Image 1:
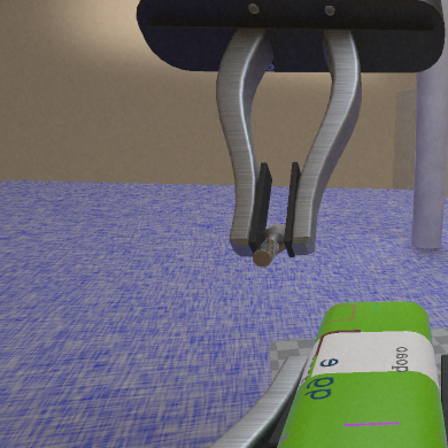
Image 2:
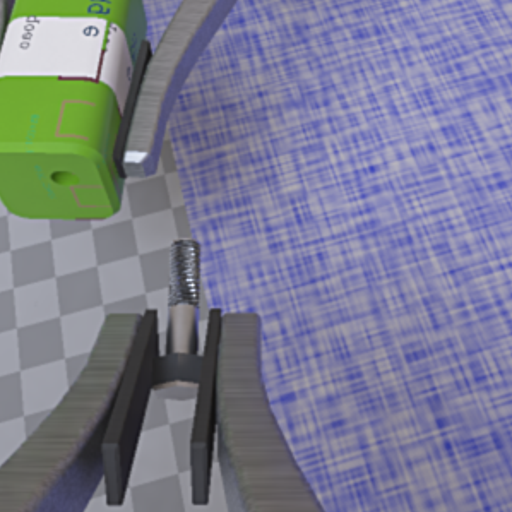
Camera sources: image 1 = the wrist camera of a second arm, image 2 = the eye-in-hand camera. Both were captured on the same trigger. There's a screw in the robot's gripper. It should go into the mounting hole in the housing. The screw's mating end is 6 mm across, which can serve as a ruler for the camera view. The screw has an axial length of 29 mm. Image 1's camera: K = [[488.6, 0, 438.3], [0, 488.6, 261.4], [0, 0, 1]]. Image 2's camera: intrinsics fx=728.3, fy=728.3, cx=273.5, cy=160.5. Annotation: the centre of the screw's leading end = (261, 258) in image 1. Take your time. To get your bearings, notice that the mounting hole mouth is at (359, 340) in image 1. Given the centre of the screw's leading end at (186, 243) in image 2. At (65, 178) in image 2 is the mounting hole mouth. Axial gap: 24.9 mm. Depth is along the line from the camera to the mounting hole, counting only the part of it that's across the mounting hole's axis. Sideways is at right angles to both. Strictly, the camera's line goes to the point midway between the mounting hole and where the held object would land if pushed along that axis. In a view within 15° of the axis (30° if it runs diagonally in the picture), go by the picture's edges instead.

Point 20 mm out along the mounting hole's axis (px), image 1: (364, 312)
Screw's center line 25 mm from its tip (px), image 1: (276, 238)
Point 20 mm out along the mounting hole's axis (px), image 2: (49, 256)
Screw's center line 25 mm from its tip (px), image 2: (180, 372)
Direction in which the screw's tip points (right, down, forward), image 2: [-0.03, -0.84, 0.54]
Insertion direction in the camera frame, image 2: [0.02, -0.84, 0.54]
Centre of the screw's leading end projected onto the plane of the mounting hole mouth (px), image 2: (195, 138)
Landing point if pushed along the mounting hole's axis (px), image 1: (237, 286)
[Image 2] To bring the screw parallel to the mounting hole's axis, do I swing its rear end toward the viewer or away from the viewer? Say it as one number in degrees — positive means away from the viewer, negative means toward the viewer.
1
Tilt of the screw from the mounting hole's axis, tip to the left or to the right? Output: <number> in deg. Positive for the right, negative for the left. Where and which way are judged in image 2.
-3
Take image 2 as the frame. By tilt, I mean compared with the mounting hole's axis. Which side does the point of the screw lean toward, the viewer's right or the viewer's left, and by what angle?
The viewer's left, 3°
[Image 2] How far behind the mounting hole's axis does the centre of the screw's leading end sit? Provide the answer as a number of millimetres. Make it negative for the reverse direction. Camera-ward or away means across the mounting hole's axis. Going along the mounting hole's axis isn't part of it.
-25
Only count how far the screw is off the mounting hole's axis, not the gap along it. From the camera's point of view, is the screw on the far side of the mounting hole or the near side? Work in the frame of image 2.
The near side
